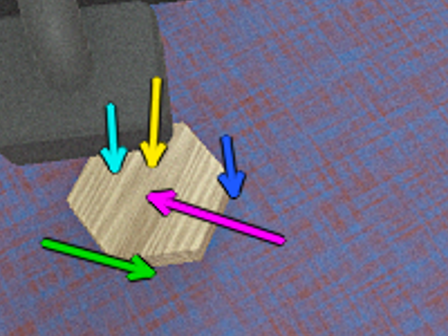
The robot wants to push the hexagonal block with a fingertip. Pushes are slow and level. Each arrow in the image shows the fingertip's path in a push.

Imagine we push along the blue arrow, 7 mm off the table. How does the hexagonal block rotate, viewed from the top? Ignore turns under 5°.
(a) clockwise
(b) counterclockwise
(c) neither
a
